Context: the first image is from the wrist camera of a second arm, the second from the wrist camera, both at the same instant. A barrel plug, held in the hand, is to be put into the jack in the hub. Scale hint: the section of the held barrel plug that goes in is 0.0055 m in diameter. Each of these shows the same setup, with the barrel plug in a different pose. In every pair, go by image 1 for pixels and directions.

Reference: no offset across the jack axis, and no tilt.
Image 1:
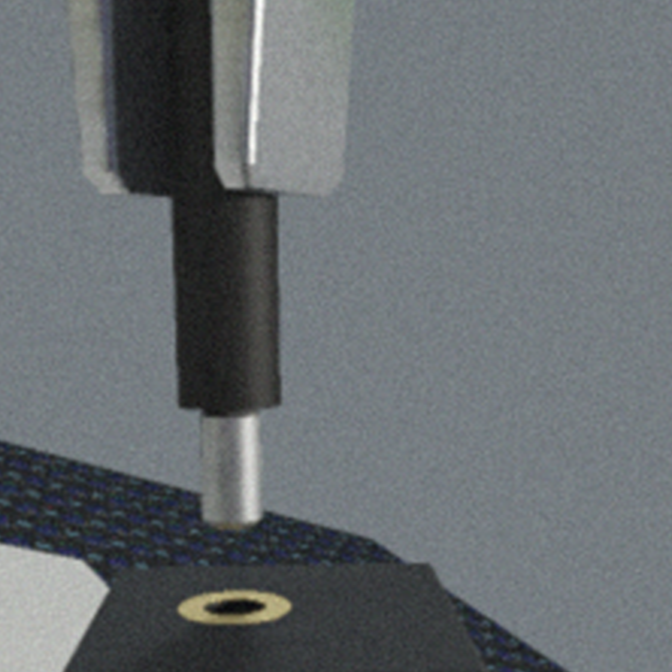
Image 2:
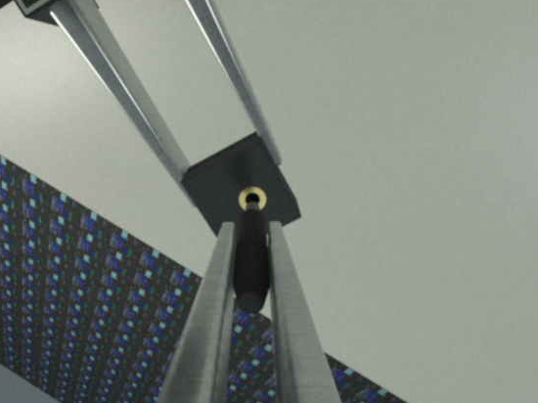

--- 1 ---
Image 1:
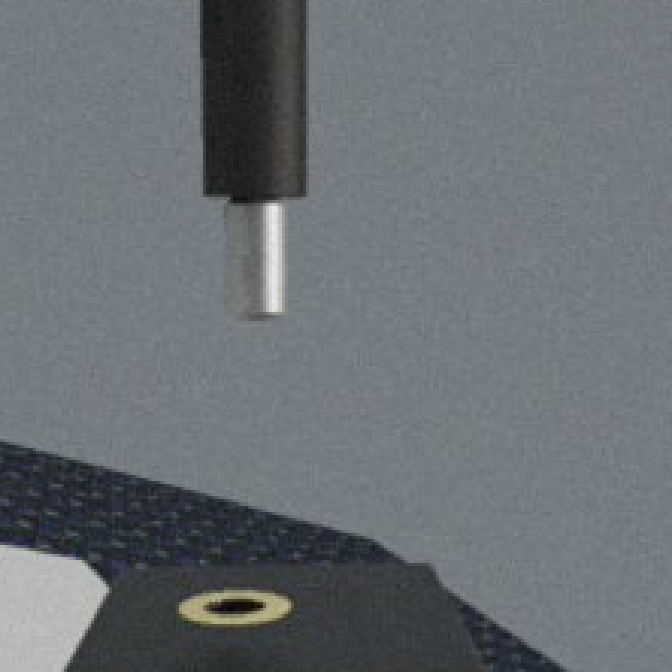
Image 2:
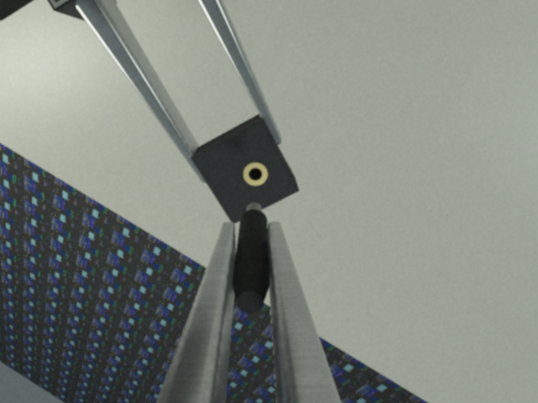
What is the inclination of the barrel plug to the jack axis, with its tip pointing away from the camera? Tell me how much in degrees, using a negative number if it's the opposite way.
1.0

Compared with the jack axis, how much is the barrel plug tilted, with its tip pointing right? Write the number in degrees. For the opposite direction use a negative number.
-0.6

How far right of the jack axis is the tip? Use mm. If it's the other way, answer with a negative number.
3

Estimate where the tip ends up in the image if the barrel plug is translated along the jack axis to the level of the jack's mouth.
(261, 596)

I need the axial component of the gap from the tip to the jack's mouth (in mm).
26 mm

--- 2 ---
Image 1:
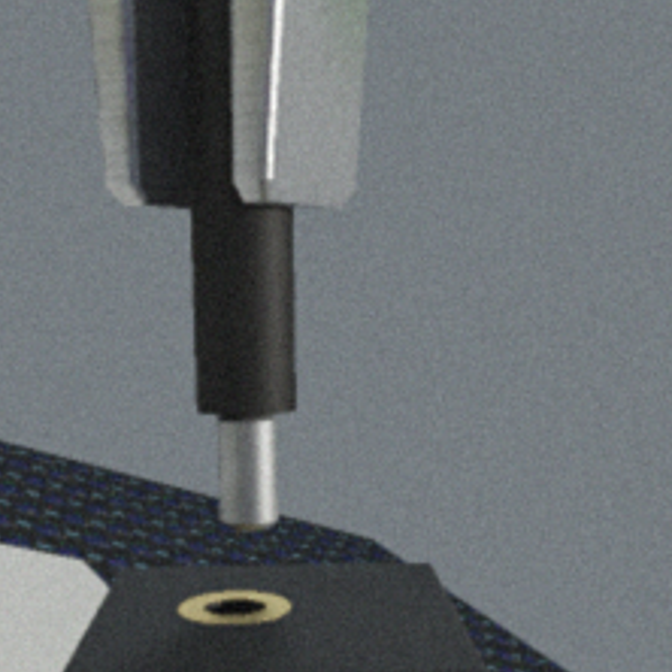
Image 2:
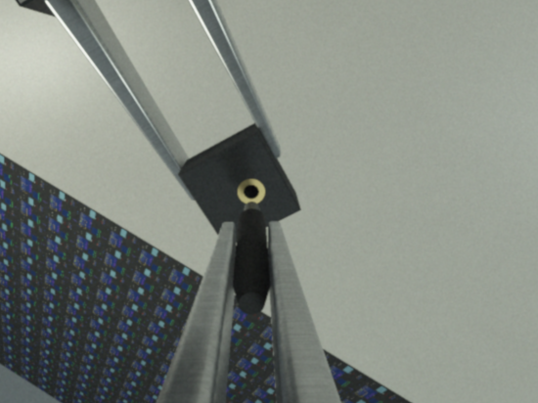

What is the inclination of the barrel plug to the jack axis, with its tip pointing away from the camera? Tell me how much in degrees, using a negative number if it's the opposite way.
-0.2

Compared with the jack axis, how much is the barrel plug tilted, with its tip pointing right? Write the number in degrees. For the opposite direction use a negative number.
0.0

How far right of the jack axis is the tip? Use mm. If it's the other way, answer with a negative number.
2

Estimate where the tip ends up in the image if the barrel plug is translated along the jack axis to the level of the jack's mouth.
(250, 598)

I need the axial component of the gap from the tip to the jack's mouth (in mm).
7 mm

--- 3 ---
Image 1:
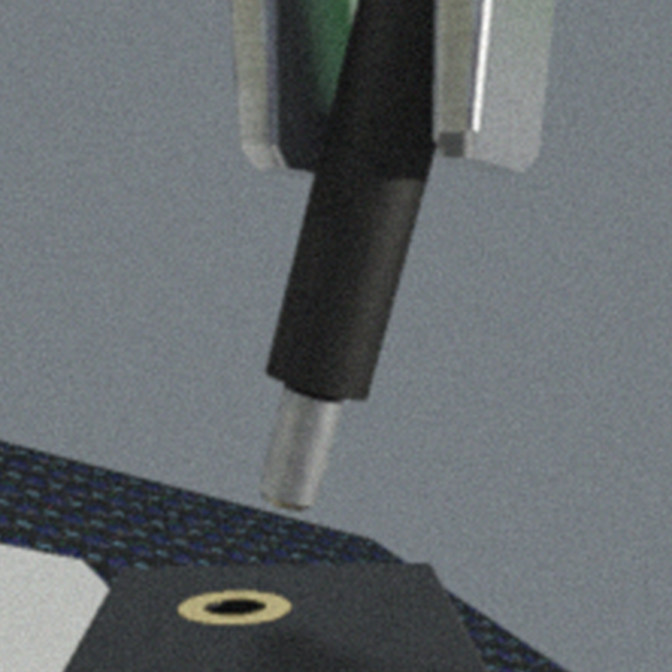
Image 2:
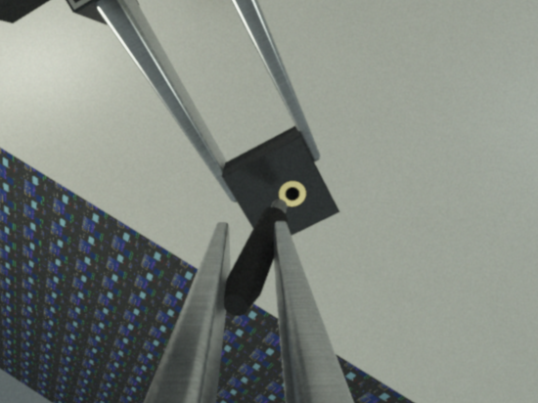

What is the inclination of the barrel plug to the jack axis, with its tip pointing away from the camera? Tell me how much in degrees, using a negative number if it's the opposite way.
4.5

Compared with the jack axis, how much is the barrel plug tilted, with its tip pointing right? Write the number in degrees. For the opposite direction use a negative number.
-15.0

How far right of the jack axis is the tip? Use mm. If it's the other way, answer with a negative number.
5

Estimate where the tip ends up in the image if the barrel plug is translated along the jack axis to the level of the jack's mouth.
(287, 613)

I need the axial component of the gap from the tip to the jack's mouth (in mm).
10 mm
